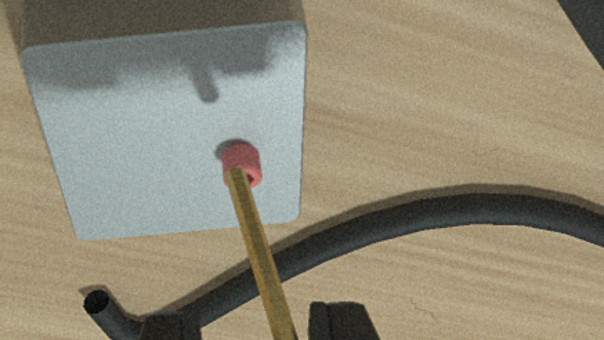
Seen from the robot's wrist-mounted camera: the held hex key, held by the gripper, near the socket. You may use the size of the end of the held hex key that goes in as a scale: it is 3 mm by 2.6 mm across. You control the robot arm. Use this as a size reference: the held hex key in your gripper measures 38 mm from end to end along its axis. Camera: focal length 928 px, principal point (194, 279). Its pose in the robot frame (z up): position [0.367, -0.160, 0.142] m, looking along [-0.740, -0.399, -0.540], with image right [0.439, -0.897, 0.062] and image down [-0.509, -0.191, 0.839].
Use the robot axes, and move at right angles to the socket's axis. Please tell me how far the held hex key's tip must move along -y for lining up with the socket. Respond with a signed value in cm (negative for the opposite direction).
0.62
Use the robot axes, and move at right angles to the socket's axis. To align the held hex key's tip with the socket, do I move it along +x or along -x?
-x
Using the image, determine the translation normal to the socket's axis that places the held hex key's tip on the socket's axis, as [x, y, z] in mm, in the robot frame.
[-7.8, -6.2, 0.0]
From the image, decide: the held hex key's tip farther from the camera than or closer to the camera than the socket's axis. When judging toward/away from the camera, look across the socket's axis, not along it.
closer
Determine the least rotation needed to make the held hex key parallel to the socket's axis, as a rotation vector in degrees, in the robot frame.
[-8, -3, 0]
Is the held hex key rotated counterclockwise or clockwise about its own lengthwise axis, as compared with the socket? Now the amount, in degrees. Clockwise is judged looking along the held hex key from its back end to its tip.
0°
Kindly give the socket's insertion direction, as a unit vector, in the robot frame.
[0.00, 0.00, -1.00]
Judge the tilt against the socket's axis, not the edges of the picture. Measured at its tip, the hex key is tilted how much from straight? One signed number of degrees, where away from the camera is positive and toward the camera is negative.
-2°
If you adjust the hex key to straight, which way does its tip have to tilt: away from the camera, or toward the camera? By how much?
Away from the camera, 2 degrees
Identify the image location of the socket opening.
(243, 180)
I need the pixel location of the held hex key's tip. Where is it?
(234, 172)
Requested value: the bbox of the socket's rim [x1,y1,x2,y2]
[232, 173, 253, 186]
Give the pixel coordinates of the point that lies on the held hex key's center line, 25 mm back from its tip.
(281, 324)
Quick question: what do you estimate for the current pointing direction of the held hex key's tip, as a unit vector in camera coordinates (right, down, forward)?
[-0.21, -0.83, 0.52]
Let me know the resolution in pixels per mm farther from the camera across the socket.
4.1
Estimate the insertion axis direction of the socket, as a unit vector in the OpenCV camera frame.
[-0.06, -0.84, 0.54]
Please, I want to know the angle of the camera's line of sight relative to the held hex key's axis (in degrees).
53°
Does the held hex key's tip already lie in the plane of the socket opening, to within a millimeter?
no
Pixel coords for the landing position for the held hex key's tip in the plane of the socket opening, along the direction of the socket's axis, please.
(230, 138)
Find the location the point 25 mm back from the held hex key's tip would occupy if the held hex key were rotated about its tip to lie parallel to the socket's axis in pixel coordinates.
(251, 326)
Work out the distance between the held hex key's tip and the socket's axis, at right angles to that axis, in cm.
1.00 cm
